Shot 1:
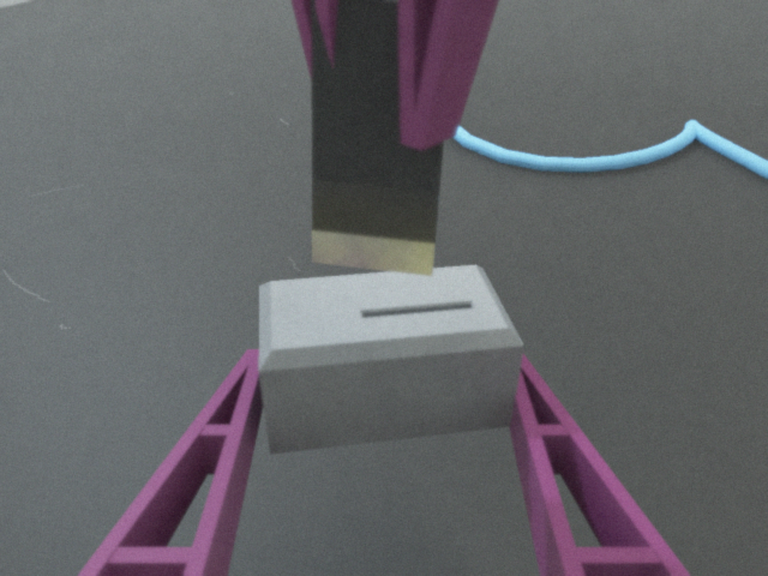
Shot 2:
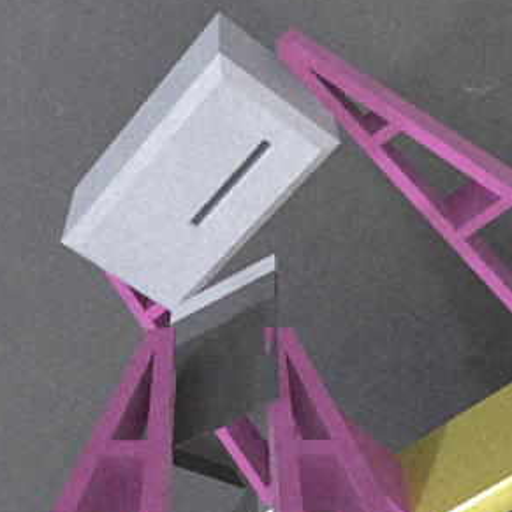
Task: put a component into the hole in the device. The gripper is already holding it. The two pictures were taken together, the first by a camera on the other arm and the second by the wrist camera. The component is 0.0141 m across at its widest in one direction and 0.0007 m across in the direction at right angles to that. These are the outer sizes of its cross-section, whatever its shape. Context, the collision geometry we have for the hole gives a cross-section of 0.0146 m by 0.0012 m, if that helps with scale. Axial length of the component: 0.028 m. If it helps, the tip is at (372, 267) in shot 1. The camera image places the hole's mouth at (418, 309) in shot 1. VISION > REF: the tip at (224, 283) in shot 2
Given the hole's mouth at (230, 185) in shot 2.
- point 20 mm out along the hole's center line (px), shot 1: (424, 166)
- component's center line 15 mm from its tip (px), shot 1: (377, 139)
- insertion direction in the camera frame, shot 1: [0.00, 0.83, 0.55]
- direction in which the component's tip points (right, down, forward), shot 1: [-0.04, 0.89, 0.45]
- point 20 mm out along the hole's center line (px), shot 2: (233, 278)
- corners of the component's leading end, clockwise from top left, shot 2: (172, 307), (274, 253), (277, 258), (176, 312)
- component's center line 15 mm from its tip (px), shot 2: (218, 351)
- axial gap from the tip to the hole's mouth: 9.6 mm
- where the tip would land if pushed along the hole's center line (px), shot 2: (223, 240)
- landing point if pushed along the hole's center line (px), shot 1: (372, 333)

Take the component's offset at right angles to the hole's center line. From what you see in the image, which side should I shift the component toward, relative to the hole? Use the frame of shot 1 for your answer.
The right

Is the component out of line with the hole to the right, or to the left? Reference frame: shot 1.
left

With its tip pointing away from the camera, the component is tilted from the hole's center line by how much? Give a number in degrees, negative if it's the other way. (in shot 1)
-7

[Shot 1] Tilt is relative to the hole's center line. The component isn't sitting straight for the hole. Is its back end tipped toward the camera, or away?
Away

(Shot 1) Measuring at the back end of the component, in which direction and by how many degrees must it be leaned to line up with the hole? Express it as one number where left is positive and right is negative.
+2°

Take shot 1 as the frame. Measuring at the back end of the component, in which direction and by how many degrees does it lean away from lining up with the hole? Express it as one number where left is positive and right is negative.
-2°

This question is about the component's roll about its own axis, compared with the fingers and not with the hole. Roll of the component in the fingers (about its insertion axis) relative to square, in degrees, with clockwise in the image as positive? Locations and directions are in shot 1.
-32°

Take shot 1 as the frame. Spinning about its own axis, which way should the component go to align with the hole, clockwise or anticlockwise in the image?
It should go anticlockwise.

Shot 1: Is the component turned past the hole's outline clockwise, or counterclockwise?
clockwise

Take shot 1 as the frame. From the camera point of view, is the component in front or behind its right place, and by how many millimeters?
In front, 5.4 mm

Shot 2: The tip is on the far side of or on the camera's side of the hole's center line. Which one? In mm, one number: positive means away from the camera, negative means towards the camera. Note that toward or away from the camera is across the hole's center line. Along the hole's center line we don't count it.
7.8

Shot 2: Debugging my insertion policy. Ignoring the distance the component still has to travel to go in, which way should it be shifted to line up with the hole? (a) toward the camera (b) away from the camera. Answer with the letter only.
a
